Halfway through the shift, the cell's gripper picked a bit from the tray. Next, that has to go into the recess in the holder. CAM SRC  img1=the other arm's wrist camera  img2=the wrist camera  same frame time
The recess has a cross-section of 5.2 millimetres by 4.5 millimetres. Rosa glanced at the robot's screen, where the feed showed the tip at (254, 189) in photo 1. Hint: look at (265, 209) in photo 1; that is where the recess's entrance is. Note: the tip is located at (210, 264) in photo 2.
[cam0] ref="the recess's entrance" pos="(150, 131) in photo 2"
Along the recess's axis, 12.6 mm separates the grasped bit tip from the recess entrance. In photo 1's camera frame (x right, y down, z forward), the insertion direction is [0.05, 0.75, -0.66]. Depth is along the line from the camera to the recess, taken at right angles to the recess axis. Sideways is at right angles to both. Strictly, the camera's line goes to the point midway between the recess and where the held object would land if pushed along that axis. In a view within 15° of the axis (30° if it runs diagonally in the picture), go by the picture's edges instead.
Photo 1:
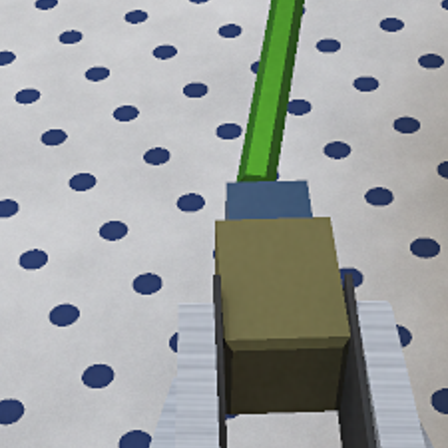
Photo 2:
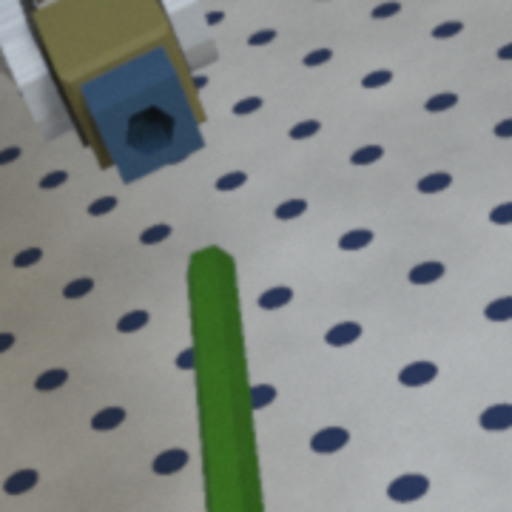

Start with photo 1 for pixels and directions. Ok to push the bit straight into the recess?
No. Swing the bit's tail end 11° to the left, pivoting on its tip. Move the bit 0.9 mm to the right and 8.1 mm toward the viewer. Then guide it straight in.
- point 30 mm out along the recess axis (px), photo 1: (246, 47)
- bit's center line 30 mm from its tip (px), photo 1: (280, 44)
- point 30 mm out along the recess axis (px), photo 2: (226, 288)
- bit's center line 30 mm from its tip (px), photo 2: (230, 471)
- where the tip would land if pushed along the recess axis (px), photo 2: (180, 202)
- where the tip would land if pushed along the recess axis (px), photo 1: (262, 263)
